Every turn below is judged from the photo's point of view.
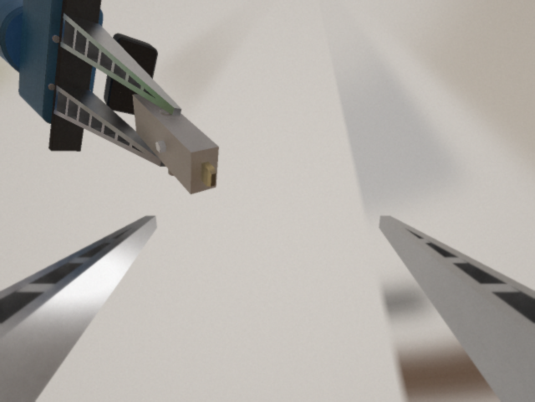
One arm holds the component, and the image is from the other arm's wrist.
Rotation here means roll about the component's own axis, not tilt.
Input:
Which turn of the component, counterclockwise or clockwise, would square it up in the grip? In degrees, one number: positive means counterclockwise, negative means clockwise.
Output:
-17
